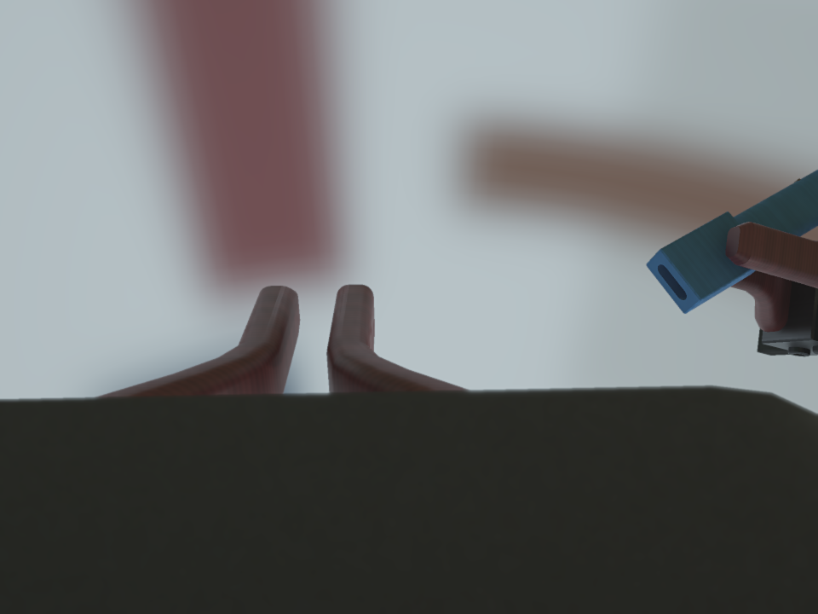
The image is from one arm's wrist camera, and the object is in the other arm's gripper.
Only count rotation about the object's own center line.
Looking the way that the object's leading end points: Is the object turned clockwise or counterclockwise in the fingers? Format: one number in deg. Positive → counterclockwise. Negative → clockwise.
-20
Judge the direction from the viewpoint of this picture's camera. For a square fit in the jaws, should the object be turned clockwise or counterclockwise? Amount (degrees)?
clockwise, 20 deg
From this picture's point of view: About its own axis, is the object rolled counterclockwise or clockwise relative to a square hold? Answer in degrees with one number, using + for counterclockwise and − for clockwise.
20
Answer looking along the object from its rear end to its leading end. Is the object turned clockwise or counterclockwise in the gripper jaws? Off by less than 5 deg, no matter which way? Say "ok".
clockwise
